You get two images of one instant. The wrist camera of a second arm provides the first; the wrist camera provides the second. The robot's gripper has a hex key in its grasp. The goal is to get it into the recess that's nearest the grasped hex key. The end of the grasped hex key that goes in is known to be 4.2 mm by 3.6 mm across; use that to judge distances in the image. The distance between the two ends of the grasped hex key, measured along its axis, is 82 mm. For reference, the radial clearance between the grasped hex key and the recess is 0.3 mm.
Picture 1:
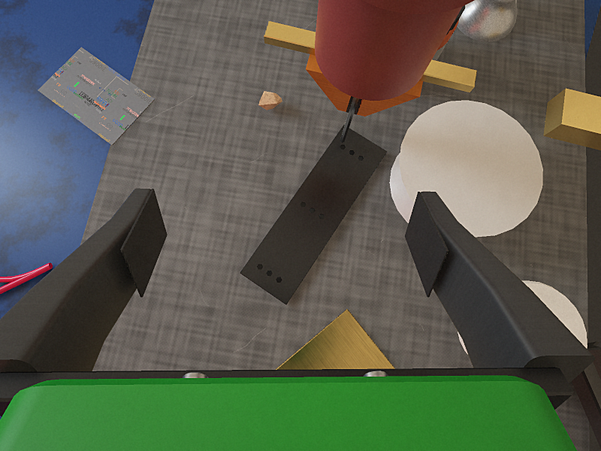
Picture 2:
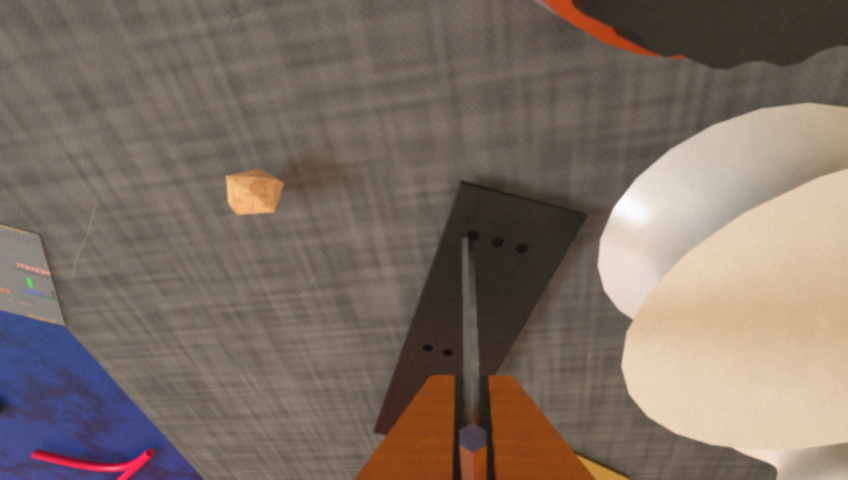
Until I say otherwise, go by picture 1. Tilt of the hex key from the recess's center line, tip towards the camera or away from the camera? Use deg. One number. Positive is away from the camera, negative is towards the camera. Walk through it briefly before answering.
Tip at (342, 140)
50 mm back along its center line: (351, 111)
If it were straight, that would be at (352, 107)
The difference has a component of 3.8 px towards the camera
At about 1.31 px/mm, that's 3.8 / 1.31 = 2.9 mm
Its rear end leans asin(2.9 / 50) = 3° that way, so its tip points away from the camera
=> 3
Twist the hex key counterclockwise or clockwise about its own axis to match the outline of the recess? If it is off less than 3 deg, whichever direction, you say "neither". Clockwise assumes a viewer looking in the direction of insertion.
clockwise
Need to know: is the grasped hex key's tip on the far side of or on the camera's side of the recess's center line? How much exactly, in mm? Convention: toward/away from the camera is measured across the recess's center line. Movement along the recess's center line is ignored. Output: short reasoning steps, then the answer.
Picture 1: tip at (342, 140), recess at (342, 147)
Picture 2: tip at (467, 240), recess at (473, 235)
Let g be the gap along the axis, d the offset away from picture 1's camera, and s the offset to the right in picture 1
s ≈ -2.1 mm
In picture 1 it looks 4.9 mm out along the axis: 0.44 g + 0.9 d + 0.01 s = 4.9
In picture 2 it looks 1.7 mm out along the axis: 0.56 g - 0.83 d + 0.08 s = 1.7
Solving: g = 6.6 mm, d = 2.2 mm
=> far side, 2.2 mm
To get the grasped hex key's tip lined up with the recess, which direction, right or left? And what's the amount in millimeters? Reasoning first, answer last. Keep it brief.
Tip at (342, 140), recess at (342, 147)
Gap along the axis ≈ 6.7 mm
Pushed straight in, it lands at (341, 144)
Its miss has a component of 2.4 px left
Scale that way ≈ 1.19 px/mm
Offset = 2.4 / 1.19 = 2.0 mm
=> right, 2.0 mm
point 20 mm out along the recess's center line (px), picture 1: (346, 136)
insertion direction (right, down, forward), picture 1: [-0.03, 0.21, 0.98]
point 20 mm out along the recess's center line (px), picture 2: (474, 271)
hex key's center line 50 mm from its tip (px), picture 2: (471, 371)
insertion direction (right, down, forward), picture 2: [0.07, -0.56, 0.82]
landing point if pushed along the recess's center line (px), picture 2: (467, 229)
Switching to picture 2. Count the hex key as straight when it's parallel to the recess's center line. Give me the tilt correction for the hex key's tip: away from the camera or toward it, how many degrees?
Away from the camera, 3°
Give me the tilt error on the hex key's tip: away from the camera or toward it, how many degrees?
Toward the camera, 3°
